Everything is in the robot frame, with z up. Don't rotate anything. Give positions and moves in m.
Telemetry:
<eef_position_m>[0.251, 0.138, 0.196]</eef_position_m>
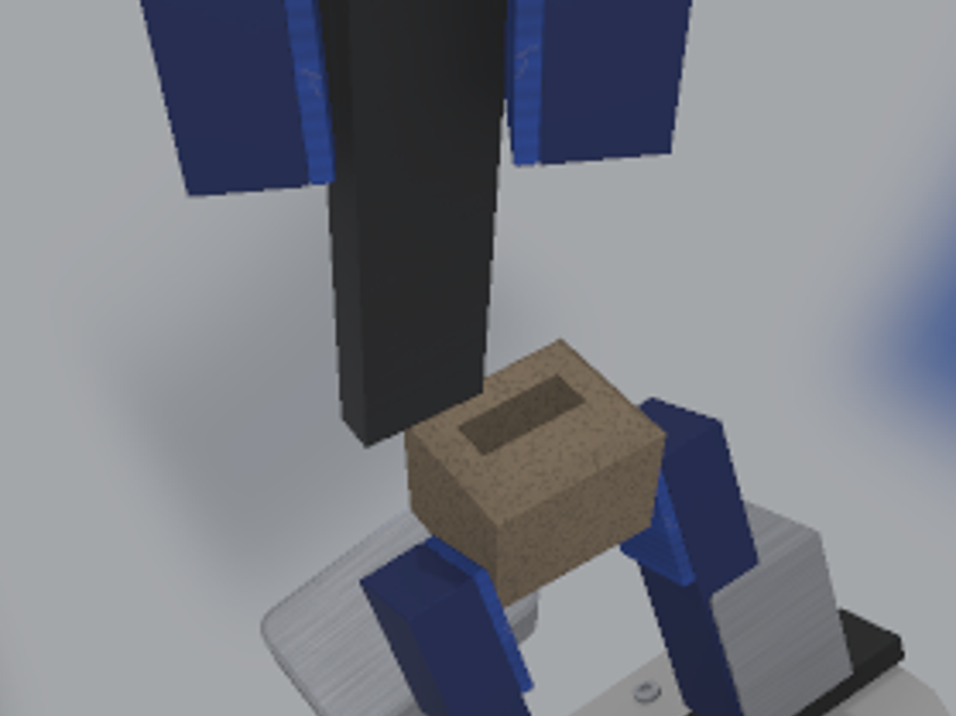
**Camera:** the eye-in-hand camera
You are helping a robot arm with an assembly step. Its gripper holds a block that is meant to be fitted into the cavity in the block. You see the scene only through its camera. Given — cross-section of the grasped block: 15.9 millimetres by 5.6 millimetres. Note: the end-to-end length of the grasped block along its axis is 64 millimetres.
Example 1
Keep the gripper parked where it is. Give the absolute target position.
[0.251, 0.138, 0.196]
